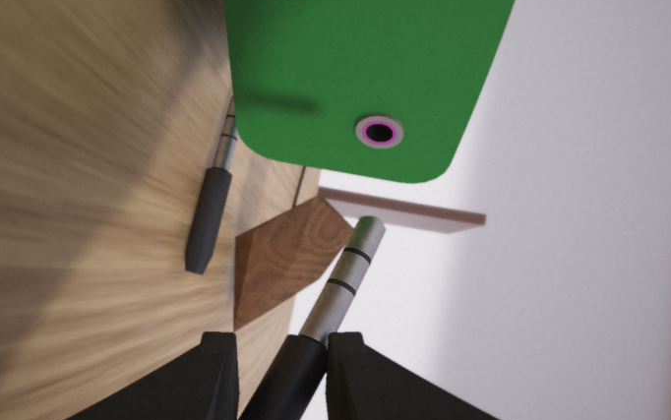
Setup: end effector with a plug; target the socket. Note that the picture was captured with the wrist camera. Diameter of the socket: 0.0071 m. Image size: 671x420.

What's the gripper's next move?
Swing the plug's back end 15° right, pivoting on its tip. Shift the plug 1.4 mm left and 3.9 mm away from the camera. Then slide it straight in.
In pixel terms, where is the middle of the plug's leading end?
[373, 222]
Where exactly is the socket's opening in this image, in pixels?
[379, 133]
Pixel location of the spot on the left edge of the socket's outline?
[365, 131]
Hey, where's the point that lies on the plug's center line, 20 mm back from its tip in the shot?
[333, 302]
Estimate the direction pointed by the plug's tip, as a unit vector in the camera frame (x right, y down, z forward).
[0.47, -0.69, 0.55]
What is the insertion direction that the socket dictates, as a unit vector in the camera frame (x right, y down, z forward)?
[0.22, -0.75, 0.62]
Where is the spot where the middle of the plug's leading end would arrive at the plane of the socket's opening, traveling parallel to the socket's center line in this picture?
[386, 123]
